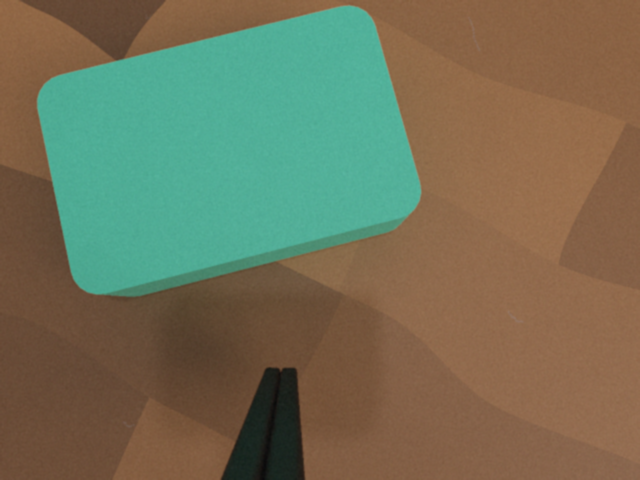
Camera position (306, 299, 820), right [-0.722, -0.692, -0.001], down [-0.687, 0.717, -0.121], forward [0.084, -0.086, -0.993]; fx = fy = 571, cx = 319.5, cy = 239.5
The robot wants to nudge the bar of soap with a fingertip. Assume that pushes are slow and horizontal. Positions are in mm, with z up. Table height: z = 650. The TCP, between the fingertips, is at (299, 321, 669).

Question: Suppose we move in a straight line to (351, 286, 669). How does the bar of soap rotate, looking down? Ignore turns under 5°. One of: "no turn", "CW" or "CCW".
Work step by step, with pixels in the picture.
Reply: The push goes from (281, 394) to (234, 160).
In the picture, it goes mostly up.
The center of mass is at (234, 159). Projected to the push's height, it's at (231, 153).
The push's line passes through the center of mass.
Pushing up, through the center of mass, slides it with almost no turn.
Answer: no turn

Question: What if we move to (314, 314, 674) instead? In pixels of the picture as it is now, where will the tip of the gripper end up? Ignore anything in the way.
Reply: (255, 331)

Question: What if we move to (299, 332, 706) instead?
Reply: (231, 461)

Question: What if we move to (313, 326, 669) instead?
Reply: (230, 366)

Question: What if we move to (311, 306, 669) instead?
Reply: (288, 317)

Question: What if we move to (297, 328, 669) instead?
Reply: (267, 417)
